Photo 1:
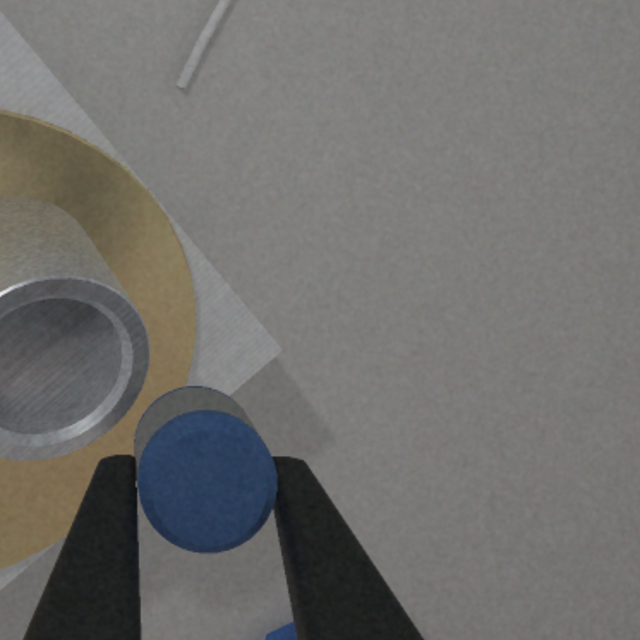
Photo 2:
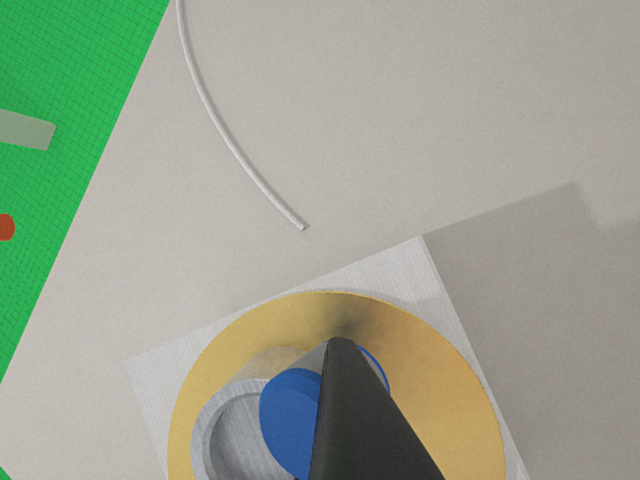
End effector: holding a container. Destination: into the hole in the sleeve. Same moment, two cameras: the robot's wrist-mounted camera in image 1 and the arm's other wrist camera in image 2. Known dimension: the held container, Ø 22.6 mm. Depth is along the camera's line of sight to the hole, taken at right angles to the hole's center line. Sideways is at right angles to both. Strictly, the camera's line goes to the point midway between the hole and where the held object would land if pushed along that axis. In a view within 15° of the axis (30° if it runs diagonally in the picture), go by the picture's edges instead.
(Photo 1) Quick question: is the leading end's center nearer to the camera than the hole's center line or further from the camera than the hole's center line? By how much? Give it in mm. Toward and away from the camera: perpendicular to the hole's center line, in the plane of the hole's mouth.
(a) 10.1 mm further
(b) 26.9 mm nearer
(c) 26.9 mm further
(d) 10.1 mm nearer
c
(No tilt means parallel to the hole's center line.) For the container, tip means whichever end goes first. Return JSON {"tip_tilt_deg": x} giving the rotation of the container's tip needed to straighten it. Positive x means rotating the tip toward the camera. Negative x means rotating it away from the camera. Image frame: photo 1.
{"tip_tilt_deg": 27.0}
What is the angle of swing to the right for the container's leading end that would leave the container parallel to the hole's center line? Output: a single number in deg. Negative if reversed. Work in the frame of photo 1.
-5.8
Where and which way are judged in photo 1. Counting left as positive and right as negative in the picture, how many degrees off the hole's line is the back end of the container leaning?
5.8°
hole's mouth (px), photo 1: (49, 373)
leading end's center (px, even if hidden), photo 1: (193, 443)
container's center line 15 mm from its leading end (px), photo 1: (203, 471)
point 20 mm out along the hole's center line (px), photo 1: (80, 446)
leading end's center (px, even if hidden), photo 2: (349, 380)
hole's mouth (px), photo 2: (258, 452)
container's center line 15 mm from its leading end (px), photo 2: (318, 413)
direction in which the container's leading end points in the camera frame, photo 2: [0.51, -0.12, 0.85]
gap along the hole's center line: 4.4 mm
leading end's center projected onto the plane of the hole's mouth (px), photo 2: (349, 374)
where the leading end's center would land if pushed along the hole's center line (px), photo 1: (184, 429)
